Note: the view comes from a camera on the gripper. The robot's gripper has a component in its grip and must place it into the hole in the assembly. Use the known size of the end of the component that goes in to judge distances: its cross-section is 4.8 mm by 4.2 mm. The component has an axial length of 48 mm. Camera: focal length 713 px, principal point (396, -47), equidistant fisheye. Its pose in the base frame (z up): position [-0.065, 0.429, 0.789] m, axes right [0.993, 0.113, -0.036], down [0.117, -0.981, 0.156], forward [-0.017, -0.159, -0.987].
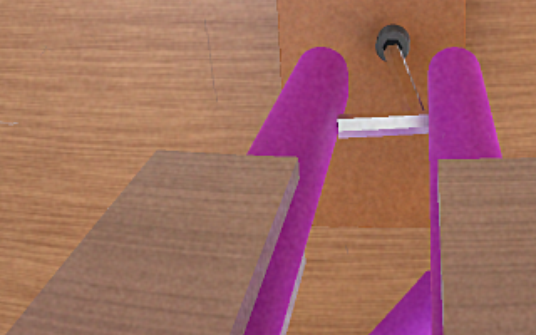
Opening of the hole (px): (392, 47)
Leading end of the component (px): (392, 52)
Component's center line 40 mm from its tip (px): (413, 111)
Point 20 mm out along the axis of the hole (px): (388, 71)
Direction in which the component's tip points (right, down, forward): [-0.12, -0.18, 0.98]
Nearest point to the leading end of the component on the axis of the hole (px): (391, 51)
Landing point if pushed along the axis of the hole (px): (393, 48)
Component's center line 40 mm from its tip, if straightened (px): (384, 107)
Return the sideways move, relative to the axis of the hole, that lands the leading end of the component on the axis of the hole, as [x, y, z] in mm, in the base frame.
[-0.2, 0.1, 0.0]
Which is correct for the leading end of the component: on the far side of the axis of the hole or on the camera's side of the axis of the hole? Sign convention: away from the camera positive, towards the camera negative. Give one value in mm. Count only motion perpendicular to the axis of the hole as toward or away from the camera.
0.1
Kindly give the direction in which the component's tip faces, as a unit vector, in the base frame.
[-0.15, 0.01, -0.99]
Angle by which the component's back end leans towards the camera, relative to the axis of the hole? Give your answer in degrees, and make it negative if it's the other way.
0
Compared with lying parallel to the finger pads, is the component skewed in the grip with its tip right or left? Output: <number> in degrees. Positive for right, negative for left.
-9
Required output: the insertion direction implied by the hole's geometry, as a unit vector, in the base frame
[0.00, 0.00, -1.00]
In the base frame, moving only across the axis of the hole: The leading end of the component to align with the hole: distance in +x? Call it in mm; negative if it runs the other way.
-0.2
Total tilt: 9°
